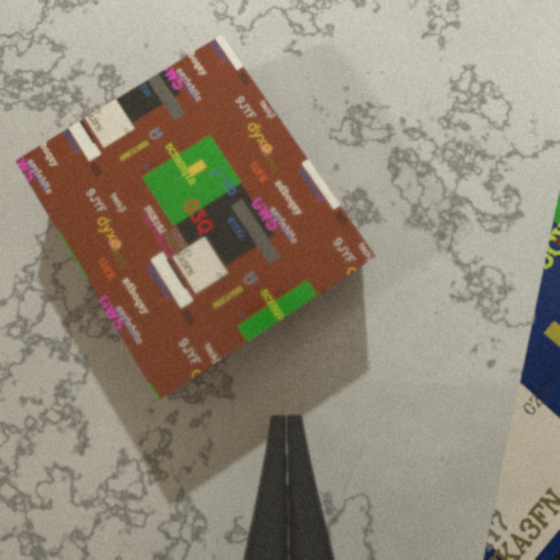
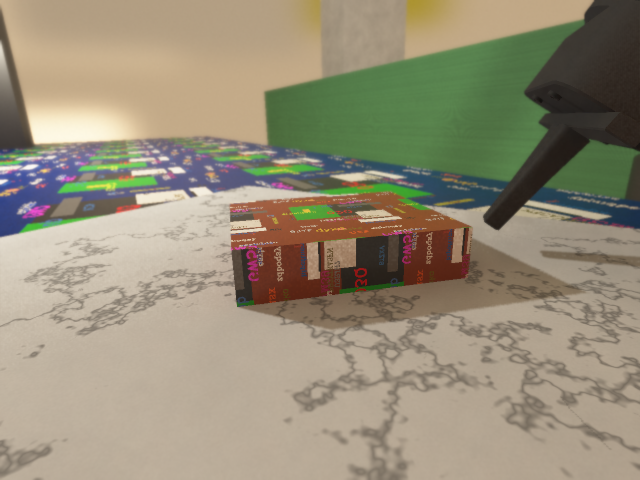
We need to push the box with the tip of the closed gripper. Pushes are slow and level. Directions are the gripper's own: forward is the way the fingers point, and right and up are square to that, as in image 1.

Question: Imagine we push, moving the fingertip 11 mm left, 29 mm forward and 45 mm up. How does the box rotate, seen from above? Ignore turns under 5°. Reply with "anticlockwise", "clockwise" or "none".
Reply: anticlockwise
